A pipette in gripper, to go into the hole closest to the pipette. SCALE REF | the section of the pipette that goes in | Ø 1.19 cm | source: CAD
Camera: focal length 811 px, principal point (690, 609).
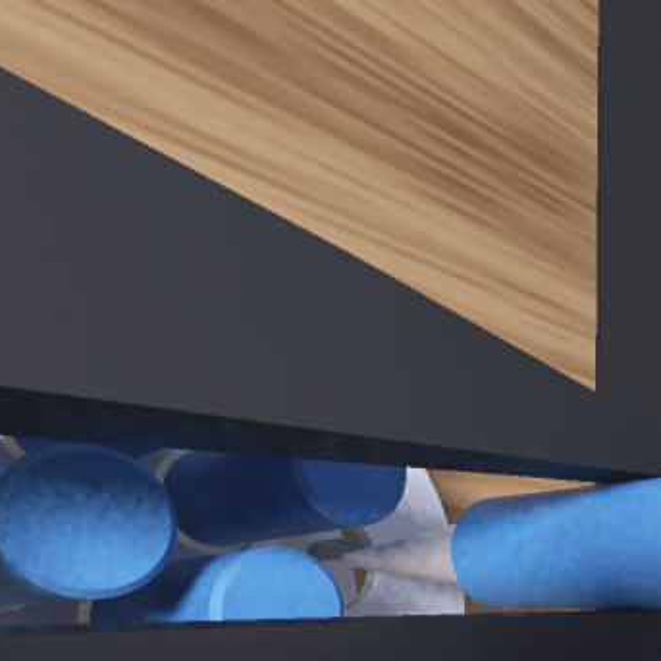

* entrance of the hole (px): (330, 561)
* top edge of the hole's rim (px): (322, 511)
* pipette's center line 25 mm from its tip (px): (422, 556)
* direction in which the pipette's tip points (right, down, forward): [-0.78, -0.01, 0.62]
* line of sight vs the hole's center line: 28 deg
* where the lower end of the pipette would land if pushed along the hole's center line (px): (335, 561)

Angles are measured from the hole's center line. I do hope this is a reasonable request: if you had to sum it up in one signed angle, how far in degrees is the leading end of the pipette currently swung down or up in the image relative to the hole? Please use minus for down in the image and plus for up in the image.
+2°

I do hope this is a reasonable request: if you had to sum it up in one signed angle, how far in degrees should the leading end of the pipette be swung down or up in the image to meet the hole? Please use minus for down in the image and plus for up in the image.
-2°

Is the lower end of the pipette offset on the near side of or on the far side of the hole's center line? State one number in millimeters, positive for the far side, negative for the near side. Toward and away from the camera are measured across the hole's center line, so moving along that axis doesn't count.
1.1

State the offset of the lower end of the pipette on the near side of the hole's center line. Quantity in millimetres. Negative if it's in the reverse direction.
-1.1

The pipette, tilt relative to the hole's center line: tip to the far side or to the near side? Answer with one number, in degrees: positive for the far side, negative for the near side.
1

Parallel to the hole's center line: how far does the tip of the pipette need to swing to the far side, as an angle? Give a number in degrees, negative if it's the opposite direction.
-1
